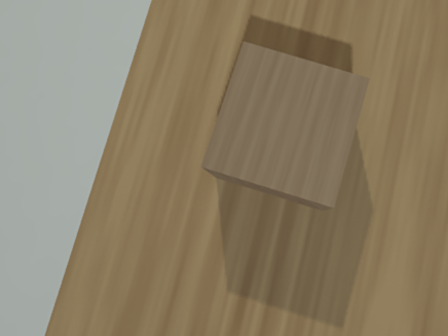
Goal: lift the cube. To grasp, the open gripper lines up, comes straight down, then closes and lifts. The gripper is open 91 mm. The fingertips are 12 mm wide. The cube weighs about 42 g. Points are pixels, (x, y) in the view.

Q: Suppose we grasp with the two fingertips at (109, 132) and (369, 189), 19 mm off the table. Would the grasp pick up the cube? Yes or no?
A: Yes
